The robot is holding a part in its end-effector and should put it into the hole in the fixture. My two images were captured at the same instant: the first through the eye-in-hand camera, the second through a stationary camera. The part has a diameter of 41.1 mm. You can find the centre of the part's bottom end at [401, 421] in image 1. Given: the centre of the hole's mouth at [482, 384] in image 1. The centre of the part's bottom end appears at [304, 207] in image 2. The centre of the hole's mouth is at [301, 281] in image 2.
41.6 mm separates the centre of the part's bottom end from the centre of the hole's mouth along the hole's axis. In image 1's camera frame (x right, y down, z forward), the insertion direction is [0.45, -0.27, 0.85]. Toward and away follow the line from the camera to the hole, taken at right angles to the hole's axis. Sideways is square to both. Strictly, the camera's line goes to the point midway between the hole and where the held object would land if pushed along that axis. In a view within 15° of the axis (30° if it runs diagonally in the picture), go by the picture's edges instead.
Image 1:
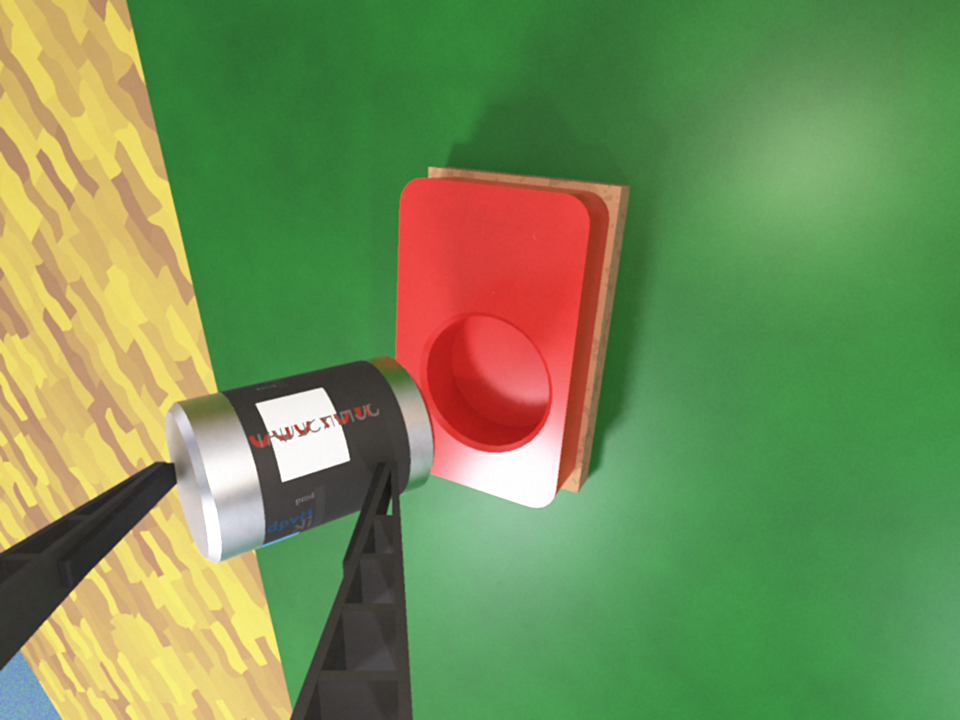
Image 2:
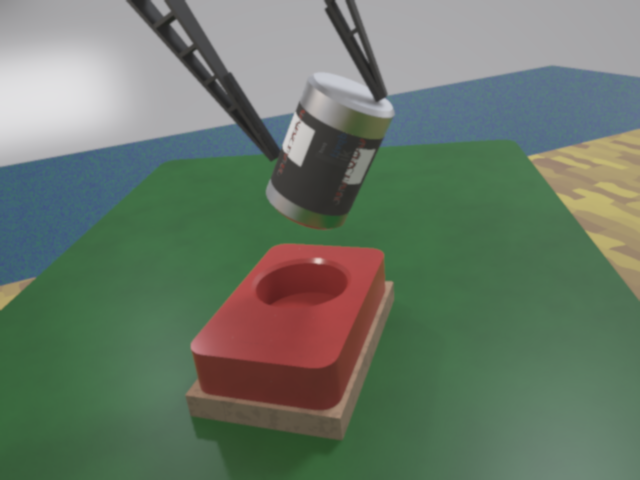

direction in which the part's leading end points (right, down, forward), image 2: [-0.36, 0.80, 0.47]

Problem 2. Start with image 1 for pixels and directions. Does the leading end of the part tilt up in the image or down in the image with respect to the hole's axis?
down

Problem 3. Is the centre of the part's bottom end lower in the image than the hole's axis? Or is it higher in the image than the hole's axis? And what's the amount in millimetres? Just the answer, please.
higher, 4.6 mm

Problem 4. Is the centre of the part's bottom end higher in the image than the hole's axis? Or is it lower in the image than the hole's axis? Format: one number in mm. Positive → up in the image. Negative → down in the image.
4.6

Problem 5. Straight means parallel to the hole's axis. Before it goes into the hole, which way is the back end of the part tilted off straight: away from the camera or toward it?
The back end is tilted 22.4° away from the camera.

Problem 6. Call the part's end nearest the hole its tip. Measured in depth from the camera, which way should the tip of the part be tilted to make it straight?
Away from the camera
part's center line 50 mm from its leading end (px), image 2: [344, 113]
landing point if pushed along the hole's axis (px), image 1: [466, 379]
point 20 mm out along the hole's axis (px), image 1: [455, 403]
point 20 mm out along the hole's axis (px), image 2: [297, 246]

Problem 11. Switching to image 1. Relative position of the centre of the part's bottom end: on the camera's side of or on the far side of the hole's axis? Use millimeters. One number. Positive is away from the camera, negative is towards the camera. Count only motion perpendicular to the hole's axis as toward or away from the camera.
4.7
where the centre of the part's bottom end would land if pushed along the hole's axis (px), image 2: [313, 282]
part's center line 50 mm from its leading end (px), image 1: [230, 471]

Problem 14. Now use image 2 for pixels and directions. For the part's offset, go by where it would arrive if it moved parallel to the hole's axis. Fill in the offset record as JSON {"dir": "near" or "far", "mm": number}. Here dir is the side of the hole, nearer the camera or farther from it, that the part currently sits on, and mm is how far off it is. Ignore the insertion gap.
{"dir": "near", "mm": 2.7}

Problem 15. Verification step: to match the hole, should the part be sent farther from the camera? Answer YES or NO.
YES
